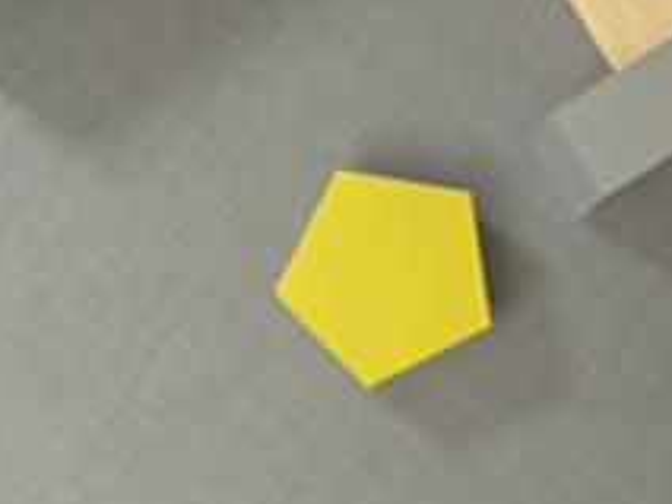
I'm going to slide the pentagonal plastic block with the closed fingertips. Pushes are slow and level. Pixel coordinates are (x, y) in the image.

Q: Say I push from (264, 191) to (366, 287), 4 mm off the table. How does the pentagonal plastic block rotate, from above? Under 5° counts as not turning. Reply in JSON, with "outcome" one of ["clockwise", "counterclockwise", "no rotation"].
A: {"outcome": "counterclockwise"}
